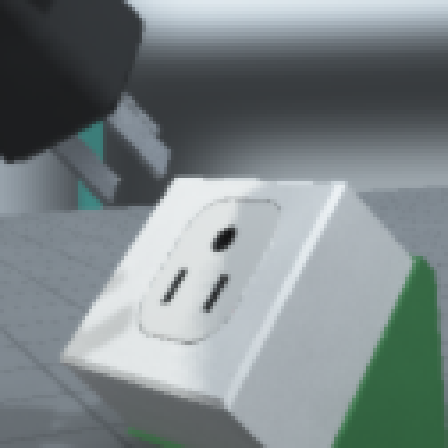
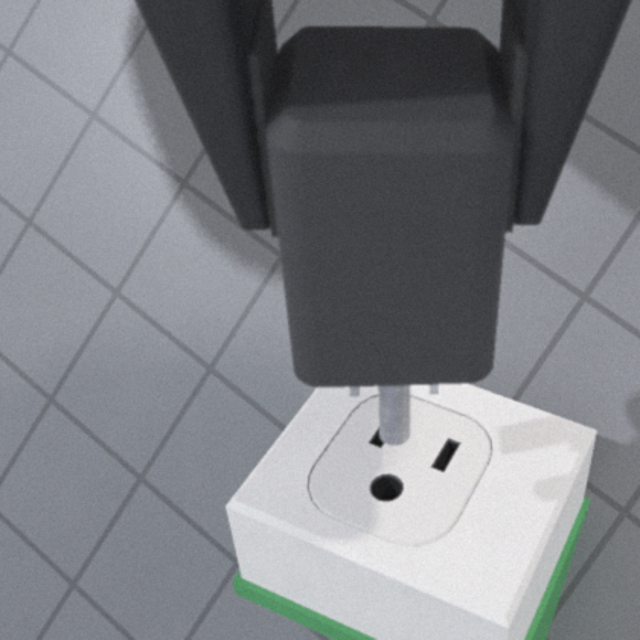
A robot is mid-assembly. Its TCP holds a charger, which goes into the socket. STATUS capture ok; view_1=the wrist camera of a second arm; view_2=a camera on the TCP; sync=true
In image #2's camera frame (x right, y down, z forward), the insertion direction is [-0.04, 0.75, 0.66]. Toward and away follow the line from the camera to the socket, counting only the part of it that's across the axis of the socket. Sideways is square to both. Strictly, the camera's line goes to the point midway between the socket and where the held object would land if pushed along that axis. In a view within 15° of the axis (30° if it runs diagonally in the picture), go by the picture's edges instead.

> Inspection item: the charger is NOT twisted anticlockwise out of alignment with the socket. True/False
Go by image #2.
False
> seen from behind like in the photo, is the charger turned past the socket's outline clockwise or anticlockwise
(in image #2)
anticlockwise
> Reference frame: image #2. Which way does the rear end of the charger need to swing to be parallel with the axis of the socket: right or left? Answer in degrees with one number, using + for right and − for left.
0
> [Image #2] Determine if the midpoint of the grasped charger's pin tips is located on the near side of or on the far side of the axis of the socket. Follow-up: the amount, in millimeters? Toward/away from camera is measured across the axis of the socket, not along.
6 mm to the near side
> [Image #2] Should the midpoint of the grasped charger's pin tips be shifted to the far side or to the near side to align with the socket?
far side
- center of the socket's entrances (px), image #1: (208, 265)
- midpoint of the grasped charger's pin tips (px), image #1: (144, 160)
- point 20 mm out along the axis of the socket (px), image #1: (142, 197)
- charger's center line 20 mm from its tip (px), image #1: (75, 88)
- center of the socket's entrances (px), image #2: (402, 463)
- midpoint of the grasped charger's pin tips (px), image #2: (394, 406)
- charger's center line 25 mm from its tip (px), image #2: (393, 291)
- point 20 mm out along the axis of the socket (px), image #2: (400, 388)
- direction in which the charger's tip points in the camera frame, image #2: [-0.05, 0.75, 0.66]
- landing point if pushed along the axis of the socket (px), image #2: (396, 492)
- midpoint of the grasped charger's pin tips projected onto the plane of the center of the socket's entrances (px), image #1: (218, 237)
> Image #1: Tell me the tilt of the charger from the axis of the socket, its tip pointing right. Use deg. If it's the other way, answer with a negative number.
0
